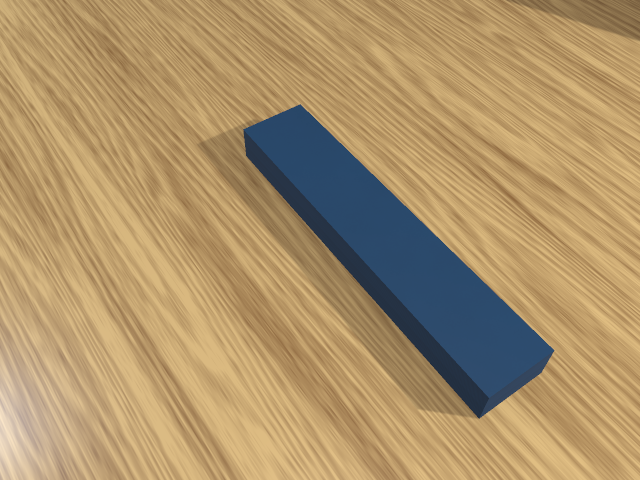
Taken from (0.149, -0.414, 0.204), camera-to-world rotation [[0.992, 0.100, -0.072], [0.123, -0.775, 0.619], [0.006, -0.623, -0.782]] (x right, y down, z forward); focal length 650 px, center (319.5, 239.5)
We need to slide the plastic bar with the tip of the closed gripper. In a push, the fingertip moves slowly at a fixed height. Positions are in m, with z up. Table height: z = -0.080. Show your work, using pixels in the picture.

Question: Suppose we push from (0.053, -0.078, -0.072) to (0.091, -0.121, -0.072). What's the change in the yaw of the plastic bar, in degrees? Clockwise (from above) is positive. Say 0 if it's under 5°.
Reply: Center of mass: (376, 238)
Path: (235, 91) to (282, 140)
Looking along the push, its line passes 0.001 m left of the center of mass.
That leaves almost no lever to turn it.
Answer: 0
